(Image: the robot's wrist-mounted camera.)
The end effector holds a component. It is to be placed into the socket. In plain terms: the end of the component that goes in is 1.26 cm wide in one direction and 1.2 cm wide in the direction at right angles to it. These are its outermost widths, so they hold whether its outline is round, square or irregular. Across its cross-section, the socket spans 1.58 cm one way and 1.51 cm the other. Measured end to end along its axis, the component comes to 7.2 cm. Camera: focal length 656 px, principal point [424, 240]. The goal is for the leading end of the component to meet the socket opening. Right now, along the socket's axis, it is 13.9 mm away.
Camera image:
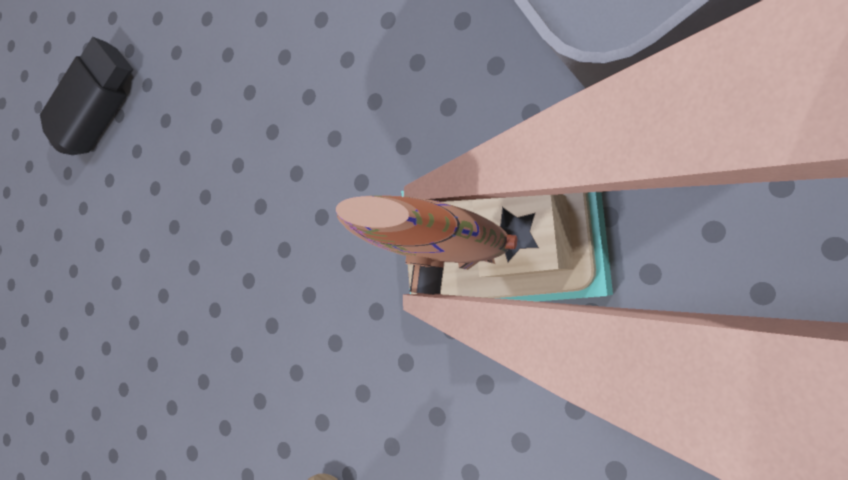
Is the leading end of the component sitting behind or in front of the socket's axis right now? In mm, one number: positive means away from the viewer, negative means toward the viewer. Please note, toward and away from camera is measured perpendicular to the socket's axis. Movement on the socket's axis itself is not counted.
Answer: 4.5
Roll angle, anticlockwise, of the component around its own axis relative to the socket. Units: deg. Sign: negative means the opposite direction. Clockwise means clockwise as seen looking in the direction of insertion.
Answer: -12.2
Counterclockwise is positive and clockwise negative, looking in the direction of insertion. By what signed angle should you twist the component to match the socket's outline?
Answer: +12.2°
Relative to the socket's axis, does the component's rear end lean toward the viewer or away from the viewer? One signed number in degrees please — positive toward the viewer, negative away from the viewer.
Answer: 6.4
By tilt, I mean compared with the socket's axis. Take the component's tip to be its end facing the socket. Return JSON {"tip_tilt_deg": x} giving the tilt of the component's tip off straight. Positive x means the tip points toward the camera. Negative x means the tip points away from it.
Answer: {"tip_tilt_deg": -6.4}
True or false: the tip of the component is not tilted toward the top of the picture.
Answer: True
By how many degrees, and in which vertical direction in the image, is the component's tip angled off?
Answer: 3.4° down
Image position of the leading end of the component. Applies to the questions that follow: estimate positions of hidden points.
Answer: [478, 247]
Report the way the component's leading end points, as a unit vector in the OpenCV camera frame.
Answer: [0.33, 0.10, 0.94]
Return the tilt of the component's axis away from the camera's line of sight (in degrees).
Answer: 15.4°
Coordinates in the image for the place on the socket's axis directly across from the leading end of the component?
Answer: [497, 230]
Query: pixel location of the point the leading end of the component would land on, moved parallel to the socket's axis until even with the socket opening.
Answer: [496, 250]
